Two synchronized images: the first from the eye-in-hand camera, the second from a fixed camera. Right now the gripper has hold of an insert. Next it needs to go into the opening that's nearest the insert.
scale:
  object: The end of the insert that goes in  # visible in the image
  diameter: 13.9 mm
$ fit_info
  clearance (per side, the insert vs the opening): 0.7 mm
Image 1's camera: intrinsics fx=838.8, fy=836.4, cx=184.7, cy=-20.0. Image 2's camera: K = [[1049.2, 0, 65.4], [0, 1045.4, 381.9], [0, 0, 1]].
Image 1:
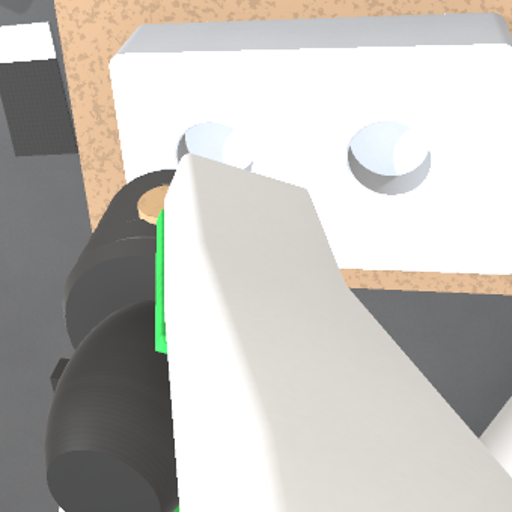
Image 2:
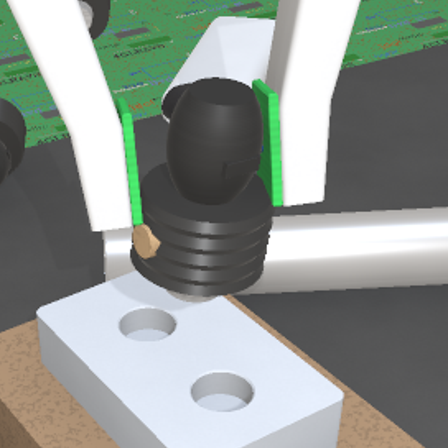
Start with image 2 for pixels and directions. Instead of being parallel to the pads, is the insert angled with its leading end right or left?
Left
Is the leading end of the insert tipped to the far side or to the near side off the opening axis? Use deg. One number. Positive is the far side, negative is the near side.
-1
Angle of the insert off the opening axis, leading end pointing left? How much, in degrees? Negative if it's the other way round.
6
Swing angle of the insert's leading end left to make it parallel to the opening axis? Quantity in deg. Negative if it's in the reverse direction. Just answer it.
-6
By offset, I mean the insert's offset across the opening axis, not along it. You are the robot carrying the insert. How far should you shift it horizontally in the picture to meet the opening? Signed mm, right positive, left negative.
+8 mm
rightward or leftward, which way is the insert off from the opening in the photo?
leftward
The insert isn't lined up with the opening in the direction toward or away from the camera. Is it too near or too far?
Too far
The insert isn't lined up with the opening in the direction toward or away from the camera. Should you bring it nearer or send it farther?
Nearer
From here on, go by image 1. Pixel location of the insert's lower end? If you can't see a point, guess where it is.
(208, 220)
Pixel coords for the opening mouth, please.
(214, 159)
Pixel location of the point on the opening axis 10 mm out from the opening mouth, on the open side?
(203, 184)
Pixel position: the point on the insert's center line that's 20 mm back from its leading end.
(173, 310)
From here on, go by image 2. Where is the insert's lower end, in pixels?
(192, 286)
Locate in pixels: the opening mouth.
(222, 390)
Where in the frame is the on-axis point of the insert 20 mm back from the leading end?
(203, 211)
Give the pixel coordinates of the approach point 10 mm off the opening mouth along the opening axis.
(223, 359)
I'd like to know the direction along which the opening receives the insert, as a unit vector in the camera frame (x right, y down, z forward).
[0.06, 0.76, 0.64]
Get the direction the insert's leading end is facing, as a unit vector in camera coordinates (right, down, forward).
[-0.05, 0.76, 0.64]
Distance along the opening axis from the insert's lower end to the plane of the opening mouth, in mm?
30 mm
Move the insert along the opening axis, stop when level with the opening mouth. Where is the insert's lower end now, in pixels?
(190, 385)
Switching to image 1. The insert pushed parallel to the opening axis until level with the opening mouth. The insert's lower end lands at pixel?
(239, 134)
